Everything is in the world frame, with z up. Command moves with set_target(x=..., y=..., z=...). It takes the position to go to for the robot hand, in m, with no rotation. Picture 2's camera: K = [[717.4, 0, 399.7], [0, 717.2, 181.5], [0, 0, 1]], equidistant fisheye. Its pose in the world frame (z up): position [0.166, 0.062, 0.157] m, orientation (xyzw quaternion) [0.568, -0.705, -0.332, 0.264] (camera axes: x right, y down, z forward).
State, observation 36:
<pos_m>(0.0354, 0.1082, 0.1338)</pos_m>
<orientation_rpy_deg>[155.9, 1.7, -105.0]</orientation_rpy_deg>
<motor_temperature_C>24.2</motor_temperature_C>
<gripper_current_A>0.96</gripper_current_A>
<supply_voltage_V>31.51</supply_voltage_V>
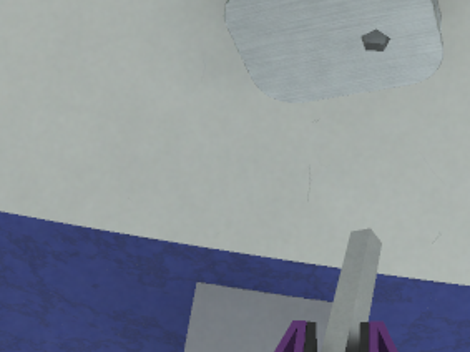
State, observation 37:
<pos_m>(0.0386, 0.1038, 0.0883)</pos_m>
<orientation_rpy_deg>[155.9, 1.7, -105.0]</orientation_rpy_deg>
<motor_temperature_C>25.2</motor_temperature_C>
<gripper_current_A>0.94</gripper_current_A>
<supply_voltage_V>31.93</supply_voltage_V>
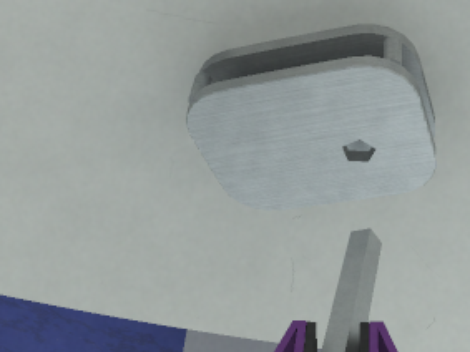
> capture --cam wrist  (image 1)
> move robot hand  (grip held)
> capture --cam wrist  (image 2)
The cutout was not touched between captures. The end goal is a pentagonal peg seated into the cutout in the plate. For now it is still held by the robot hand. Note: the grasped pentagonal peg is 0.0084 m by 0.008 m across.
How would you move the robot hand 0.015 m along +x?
set_target(x=0.0536, y=0.1038, z=0.0883)
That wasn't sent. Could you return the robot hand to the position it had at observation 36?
set_target(x=0.0354, y=0.1082, z=0.1338)
